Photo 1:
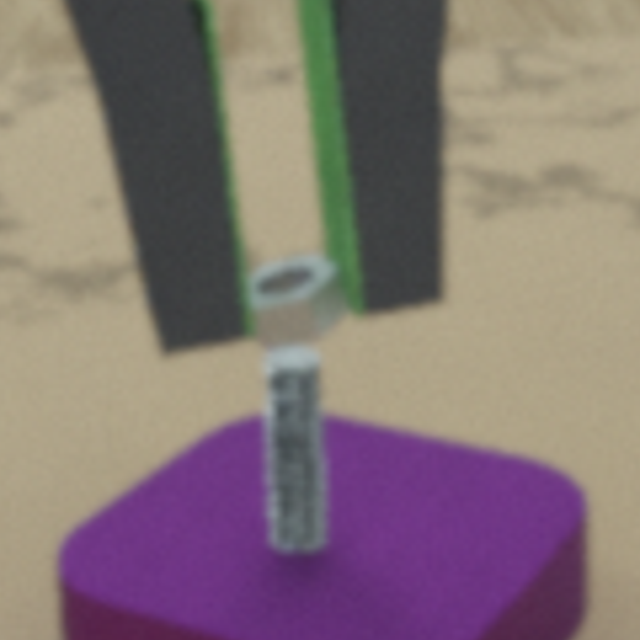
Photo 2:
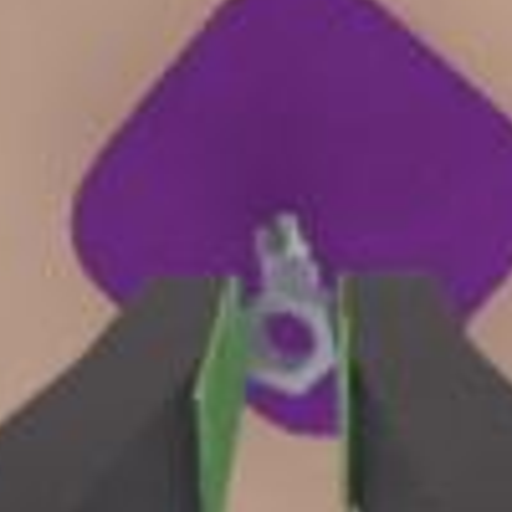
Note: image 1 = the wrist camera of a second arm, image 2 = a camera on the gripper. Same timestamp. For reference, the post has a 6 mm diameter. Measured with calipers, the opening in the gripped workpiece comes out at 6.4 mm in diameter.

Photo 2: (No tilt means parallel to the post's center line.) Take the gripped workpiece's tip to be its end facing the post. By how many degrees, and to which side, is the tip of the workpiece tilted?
15° to the right
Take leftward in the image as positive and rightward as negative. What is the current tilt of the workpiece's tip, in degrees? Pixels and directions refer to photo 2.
-15°
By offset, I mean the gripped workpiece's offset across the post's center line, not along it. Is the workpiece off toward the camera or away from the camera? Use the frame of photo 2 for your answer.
away from the camera
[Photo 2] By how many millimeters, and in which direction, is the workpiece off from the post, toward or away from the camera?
3.6 mm away from the camera
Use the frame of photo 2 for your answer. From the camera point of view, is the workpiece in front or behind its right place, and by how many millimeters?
Behind, 3.6 mm
